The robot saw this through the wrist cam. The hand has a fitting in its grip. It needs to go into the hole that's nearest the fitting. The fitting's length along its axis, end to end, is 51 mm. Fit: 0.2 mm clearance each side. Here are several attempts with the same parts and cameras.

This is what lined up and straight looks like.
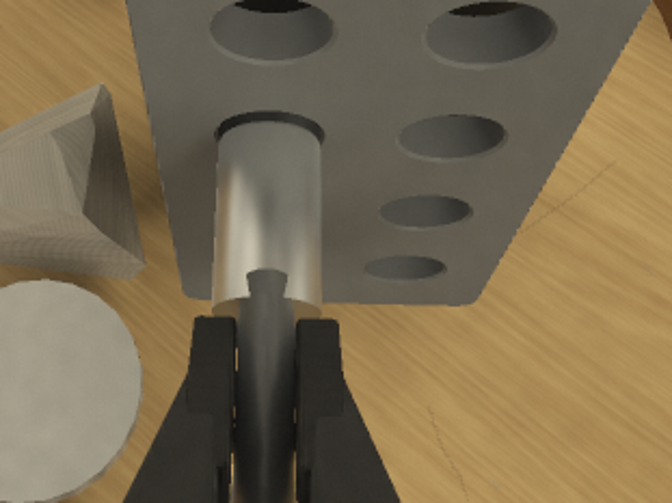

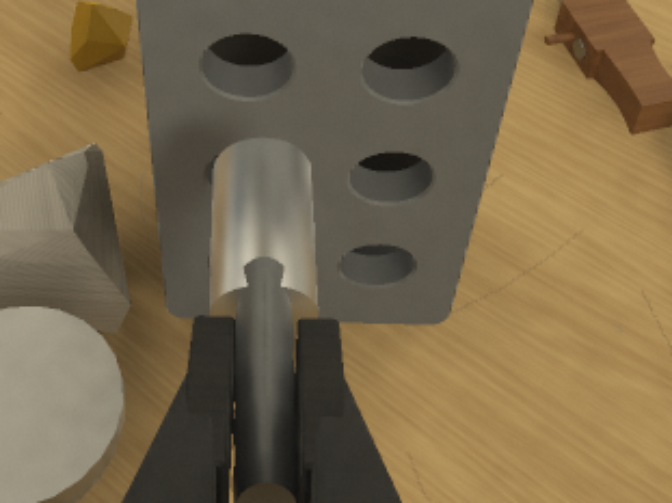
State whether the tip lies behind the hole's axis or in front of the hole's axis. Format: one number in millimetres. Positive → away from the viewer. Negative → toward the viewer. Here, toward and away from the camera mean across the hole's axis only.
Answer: 0.0
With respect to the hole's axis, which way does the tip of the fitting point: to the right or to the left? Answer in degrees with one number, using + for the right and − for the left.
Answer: -1
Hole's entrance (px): (247, 68)
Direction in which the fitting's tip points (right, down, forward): [0.00, -0.72, 0.69]

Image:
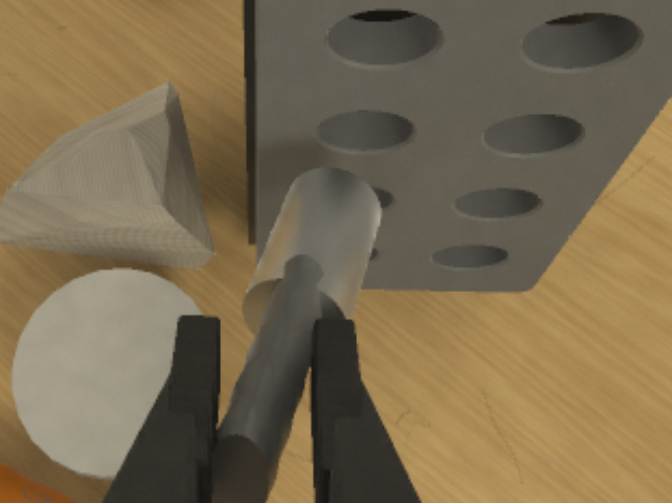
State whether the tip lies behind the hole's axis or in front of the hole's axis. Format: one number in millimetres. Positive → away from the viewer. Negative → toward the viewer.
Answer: 0.5
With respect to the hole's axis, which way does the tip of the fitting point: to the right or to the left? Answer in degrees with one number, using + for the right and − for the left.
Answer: 13
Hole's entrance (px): (365, 133)
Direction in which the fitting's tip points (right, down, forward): [0.29, -0.52, 0.80]

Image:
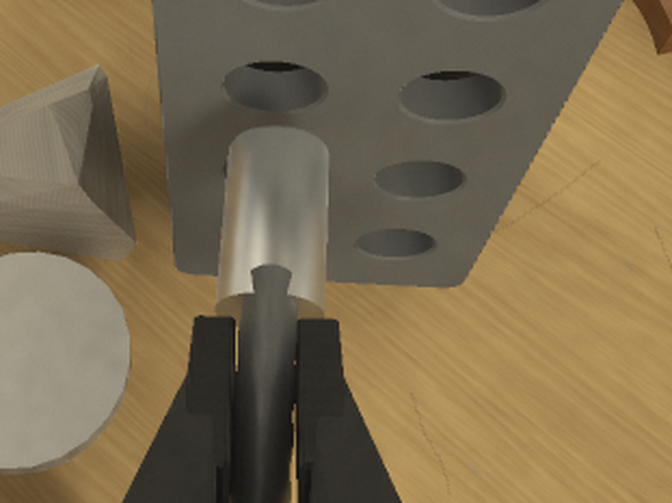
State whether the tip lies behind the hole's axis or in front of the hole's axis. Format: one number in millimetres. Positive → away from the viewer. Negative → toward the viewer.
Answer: 2.5
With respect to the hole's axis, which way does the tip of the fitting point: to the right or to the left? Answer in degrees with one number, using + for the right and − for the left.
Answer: 1
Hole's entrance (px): (274, 89)
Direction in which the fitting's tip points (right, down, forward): [0.07, -0.82, 0.56]

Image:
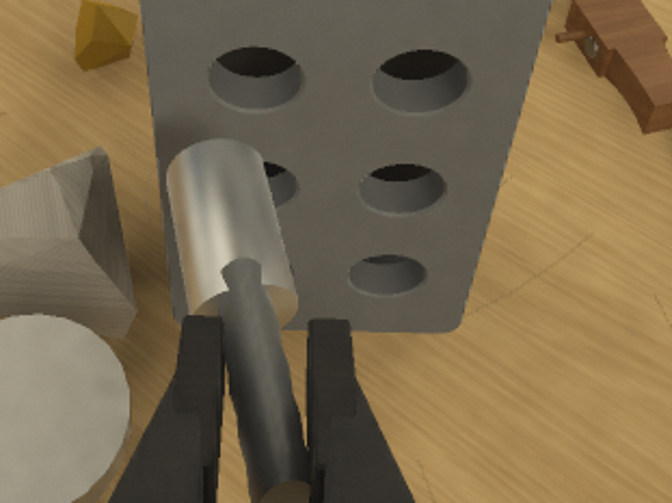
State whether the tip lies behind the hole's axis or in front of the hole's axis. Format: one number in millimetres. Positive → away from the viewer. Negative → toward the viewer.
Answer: 1.1
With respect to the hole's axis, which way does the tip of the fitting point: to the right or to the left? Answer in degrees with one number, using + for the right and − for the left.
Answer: -12
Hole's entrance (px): (255, 81)
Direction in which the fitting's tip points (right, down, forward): [-0.18, -0.72, 0.67]

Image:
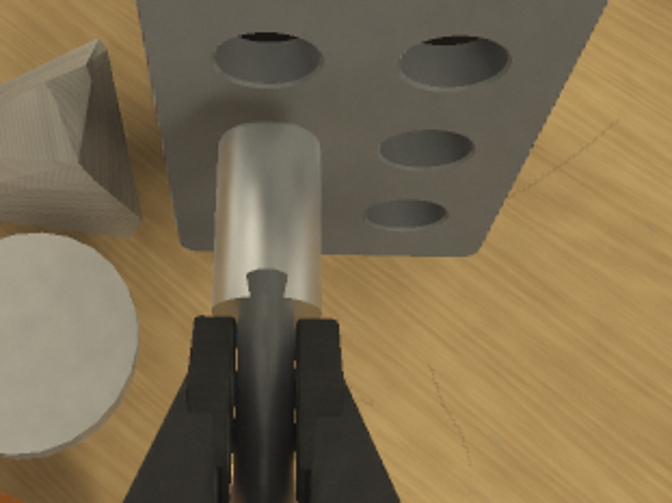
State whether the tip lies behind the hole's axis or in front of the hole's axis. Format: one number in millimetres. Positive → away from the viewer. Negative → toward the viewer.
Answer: 8.3
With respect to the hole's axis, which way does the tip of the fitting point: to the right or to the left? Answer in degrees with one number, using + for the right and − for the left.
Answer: 0
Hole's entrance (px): (267, 61)
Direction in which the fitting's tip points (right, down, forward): [0.03, -0.87, 0.50]

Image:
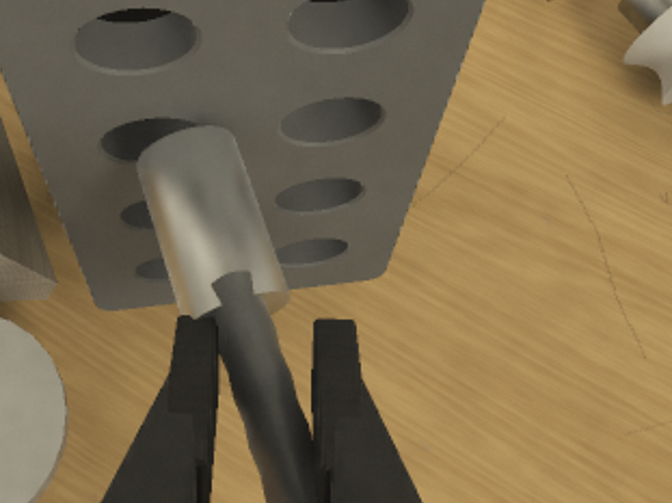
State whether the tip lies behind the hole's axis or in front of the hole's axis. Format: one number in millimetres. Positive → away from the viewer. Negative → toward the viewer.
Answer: -1.4
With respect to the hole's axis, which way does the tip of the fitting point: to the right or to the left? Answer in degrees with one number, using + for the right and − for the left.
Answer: -11
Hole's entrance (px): (153, 143)
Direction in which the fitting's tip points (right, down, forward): [-0.31, -0.83, 0.46]

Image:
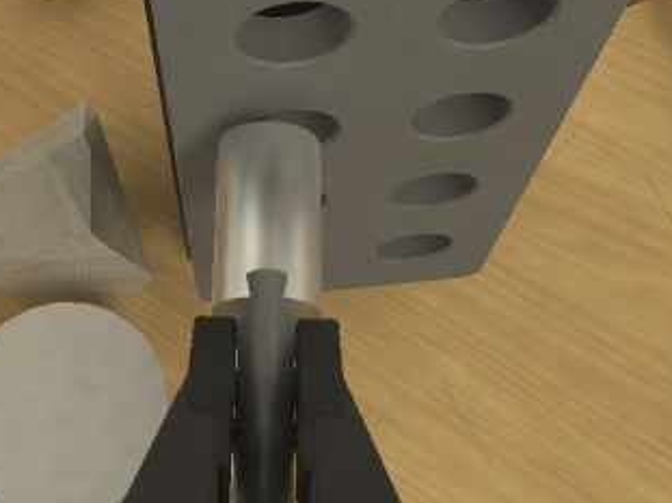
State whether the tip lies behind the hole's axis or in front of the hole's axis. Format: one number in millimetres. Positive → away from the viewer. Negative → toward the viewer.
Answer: -5.1
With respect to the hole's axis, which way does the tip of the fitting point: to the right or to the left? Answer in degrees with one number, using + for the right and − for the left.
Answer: 7
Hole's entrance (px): (288, 134)
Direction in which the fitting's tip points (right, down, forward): [0.03, -0.87, 0.50]
